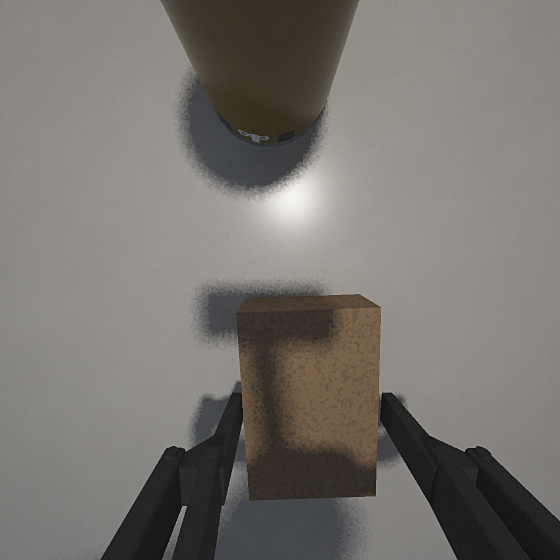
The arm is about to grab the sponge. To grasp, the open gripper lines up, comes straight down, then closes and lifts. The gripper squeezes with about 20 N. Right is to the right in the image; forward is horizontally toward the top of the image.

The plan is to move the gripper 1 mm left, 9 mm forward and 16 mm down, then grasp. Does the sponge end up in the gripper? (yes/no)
yes

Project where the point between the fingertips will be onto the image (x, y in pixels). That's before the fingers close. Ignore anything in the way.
(306, 374)

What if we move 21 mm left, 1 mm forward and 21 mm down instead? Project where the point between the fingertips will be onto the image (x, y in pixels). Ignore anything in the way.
(274, 381)
